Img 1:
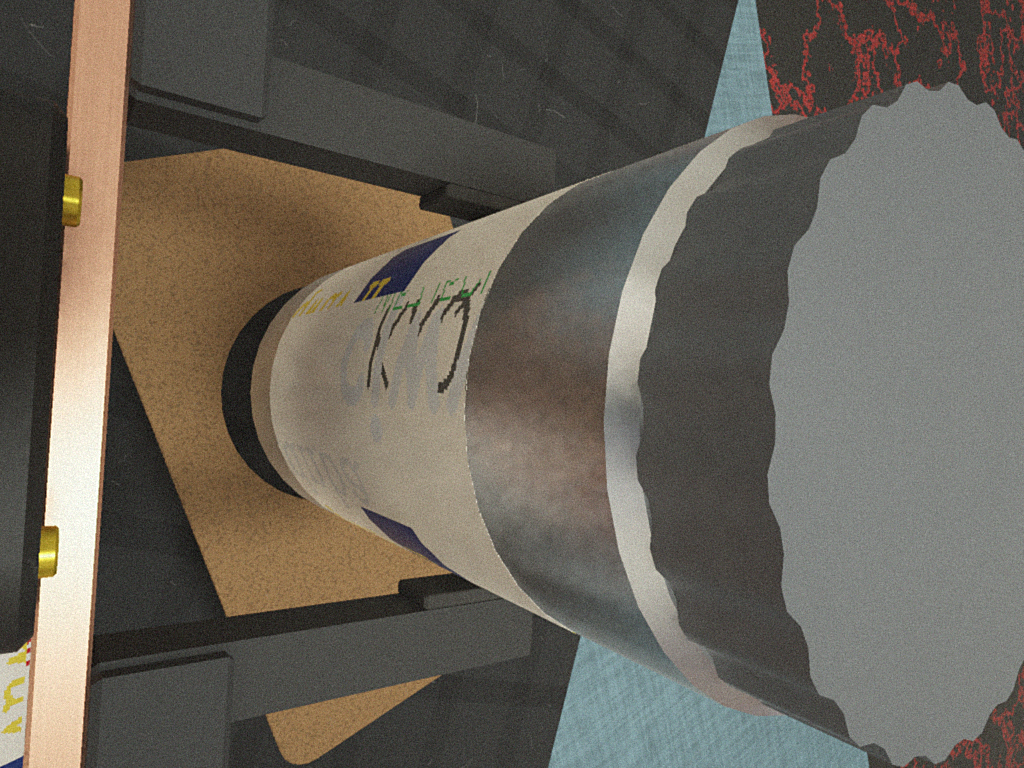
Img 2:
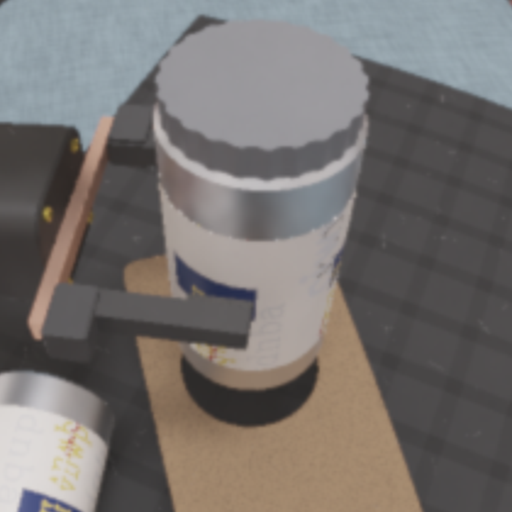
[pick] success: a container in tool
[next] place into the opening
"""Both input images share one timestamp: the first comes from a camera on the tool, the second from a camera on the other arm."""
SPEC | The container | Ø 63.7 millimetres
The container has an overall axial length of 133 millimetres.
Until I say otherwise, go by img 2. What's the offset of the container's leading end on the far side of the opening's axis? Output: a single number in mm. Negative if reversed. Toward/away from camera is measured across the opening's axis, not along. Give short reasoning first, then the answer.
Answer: Img 2: leading end at (250, 325), opening at (249, 364)
Img 1: leading end at (378, 391), opening at (337, 392)
Let g be the gap along the axis, d the offset away from img 2's camera, and s the offset to the right in img 2
s ≈ -0.9 mm
In img 2 it looks 16.5 mm out along the axis: 0.49 g + 0.87 d = 16.5
In img 1 it looks -0.9 mm across the axis (down is positive): -1.0 d - 0.1 s = -0.9
Solving: g = 31.9 mm, d = 1.0 mm
Answer: 1.0

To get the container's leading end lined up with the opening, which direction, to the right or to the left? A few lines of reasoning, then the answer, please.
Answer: Leading end at (250, 325), opening at (249, 364)
Gap along the axis ≈ 32.1 mm
Pushed straight in, it lands at (248, 362)
Its miss has a component of 1.9 px to the left
Scale that way ≈ 2.15 px/mm
Offset = 1.9 / 2.15 = 0.9 mm
Answer: right
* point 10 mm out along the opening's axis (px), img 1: (349, 393)
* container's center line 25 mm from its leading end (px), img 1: (422, 394)
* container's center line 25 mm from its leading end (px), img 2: (251, 292)
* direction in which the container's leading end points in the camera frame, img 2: [-0.01, 0.44, 0.90]
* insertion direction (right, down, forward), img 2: [-0.01, 0.44, 0.90]
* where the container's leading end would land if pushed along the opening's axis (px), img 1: (334, 389)
